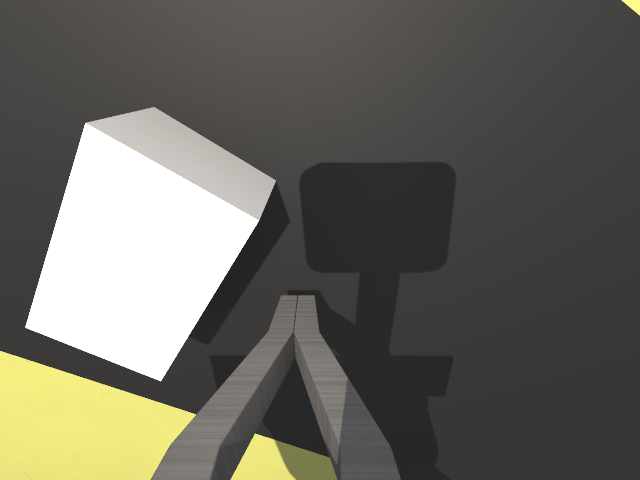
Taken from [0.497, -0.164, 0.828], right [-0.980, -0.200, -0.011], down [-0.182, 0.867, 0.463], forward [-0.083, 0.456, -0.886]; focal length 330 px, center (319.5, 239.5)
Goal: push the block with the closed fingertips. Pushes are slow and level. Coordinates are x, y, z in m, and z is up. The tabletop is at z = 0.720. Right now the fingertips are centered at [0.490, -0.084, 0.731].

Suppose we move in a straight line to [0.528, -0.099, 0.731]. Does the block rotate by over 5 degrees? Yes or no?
No
